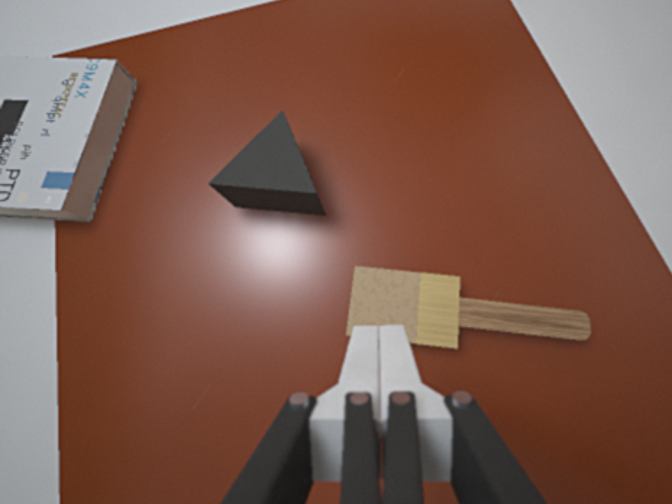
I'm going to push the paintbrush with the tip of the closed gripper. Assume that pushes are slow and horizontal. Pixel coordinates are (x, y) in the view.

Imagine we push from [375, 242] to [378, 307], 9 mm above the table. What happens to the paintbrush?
It slides, and turns counterclockwise by about 20° (seen from above).
